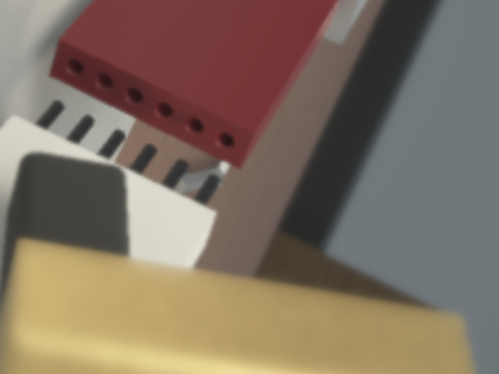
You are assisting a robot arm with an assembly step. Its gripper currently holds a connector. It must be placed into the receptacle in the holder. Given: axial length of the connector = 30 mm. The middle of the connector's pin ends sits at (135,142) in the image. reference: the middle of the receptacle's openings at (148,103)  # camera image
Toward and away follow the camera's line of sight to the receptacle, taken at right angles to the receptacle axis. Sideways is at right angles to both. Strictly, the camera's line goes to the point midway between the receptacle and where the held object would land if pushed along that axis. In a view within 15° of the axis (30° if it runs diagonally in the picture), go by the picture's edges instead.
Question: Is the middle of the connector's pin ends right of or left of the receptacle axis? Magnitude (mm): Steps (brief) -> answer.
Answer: Tip at (135,142), receptacle at (148,103)
Gap along the axis ≈ 6.4 mm
Pushed straight in, it lands at (159,109)
Its miss has a component of 11.7 px right
Scale that way ≈ 9.69 px/mm
Offset = 11.7 / 9.69 = 1.2 mm
So: right, 1.2 mm

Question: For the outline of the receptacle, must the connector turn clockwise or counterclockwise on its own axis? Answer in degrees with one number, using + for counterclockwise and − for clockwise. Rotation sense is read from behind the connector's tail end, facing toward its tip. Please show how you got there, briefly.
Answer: Across its tip, its midline runs from (54,103) to (218,181)
Matched to the receptacle, that would run from (54,102) to (217,183)
So it's rolled about 1° counterclockwise
So: -1

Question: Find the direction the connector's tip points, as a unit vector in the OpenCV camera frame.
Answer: [0.43, -0.42, 0.80]

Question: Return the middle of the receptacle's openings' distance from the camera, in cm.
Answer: 16.7 cm

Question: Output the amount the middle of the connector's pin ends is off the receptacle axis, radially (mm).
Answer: 1.2 mm
